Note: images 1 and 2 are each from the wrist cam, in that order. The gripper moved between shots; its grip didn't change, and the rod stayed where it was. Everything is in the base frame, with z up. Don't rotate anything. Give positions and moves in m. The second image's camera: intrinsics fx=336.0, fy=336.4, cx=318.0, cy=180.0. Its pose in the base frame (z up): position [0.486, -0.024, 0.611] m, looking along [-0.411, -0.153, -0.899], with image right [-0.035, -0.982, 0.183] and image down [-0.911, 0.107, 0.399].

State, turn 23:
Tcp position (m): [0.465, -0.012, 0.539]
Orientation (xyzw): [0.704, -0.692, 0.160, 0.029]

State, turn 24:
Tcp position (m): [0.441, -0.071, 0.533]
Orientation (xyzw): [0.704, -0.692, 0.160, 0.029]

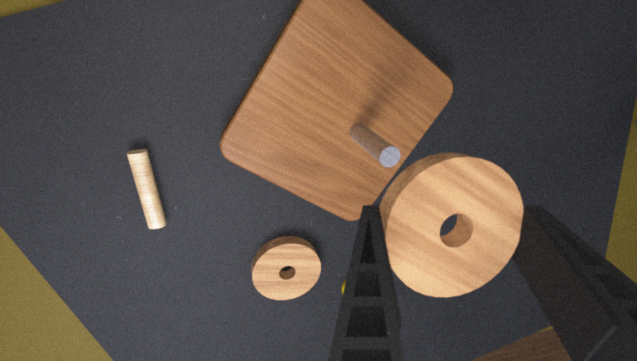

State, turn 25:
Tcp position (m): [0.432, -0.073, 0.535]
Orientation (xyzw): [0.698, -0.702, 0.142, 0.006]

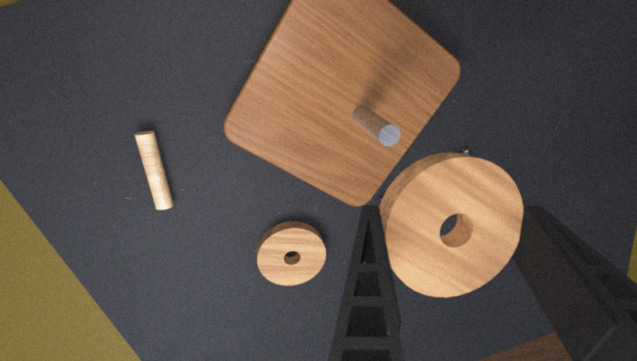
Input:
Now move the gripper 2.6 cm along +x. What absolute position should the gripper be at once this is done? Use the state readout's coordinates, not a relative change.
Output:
[0.458, -0.073, 0.535]
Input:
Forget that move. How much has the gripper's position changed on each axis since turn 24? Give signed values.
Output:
[-0.009, -0.002, 0.002]
